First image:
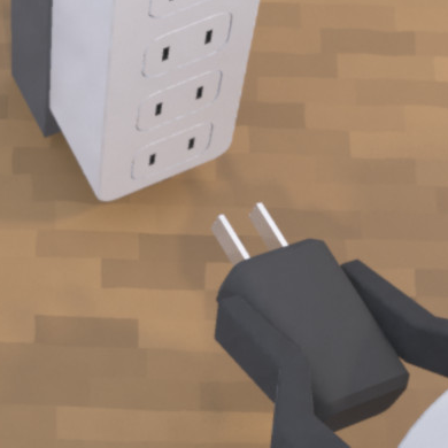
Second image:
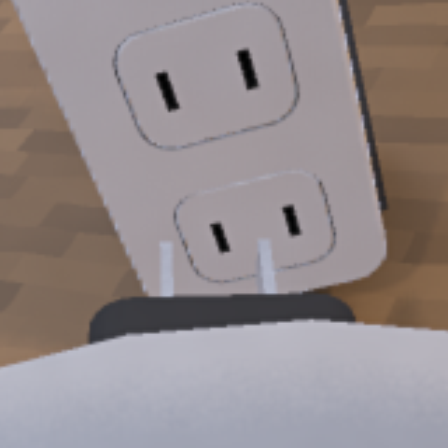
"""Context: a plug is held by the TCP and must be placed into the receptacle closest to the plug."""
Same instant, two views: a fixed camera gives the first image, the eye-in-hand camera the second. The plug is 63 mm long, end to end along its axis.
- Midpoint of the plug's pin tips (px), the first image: (235, 214)
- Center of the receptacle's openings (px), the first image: (179, 101)
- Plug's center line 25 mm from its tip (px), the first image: (283, 291)
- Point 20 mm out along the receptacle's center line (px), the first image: (212, 159)
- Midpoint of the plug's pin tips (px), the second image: (214, 257)
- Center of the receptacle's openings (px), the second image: (207, 80)
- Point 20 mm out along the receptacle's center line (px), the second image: (208, 158)
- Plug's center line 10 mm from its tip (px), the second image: (218, 308)
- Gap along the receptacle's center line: 35.5 mm
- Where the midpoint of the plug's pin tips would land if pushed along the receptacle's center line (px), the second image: (211, 108)
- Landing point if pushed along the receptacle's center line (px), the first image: (175, 110)

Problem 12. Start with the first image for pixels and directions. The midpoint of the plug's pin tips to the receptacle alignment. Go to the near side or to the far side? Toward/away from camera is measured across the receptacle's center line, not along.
Near side

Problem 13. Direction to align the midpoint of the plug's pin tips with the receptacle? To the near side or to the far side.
Near side

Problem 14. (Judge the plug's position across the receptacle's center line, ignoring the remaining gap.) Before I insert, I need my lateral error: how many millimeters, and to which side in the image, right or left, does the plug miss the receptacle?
2.1 mm, left

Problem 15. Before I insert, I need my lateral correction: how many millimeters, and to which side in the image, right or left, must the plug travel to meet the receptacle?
2.1 mm, right

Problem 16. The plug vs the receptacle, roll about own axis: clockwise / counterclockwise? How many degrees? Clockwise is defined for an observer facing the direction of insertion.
17 degrees clockwise

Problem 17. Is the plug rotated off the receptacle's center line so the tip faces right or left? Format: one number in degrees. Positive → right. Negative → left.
-2

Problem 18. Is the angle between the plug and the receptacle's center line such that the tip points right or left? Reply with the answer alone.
Left

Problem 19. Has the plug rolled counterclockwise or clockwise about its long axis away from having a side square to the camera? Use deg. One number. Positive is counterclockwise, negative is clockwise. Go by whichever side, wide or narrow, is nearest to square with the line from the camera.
-35
